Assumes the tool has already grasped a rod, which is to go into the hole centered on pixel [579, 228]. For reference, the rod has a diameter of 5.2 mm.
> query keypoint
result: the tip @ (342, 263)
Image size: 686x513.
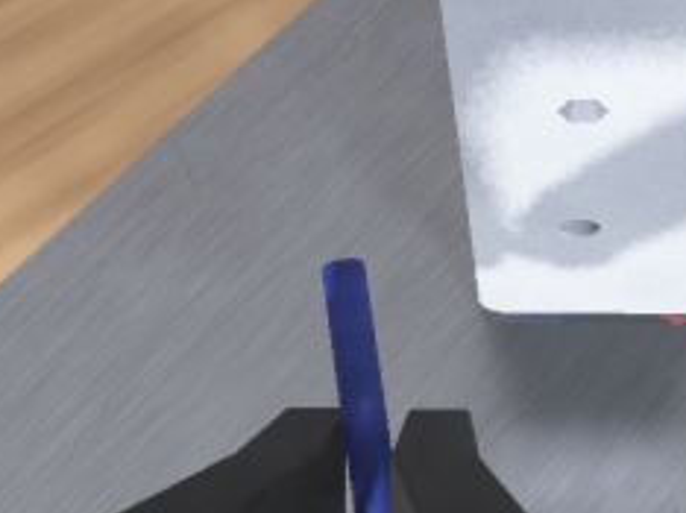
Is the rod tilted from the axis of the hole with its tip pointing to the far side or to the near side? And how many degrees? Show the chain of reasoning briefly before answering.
If it were straight, the rod would be seen about 67° from end-on
It's seen about 78° from end-on
Its tail end leans 78 - 67 = 11° to the far side, so its tip points to the near side
=> Near side, 11°
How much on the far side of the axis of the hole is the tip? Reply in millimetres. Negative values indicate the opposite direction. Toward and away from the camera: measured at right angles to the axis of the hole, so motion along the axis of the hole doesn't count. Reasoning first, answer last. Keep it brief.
Tip at (342, 263), hole at (579, 228)
Gap along the axis ≈ 15.1 mm
Pushed straight in, it lands at (353, 151)
Its miss has a component of 69.3 px to the near side
Scale that way ≈ 3.29 px/mm
Offset = 69.3 / 3.29 = 21.1 mm
=> -21.1
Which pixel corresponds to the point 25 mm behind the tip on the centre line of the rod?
(372, 478)
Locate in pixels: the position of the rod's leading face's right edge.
(364, 259)
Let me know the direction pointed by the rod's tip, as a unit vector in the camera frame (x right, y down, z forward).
[-0.19, -0.91, 0.37]
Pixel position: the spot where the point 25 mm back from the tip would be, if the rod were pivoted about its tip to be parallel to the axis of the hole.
(321, 476)
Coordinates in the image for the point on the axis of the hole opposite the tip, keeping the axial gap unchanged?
(580, 332)
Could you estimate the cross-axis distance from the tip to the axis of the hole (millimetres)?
37.2 mm
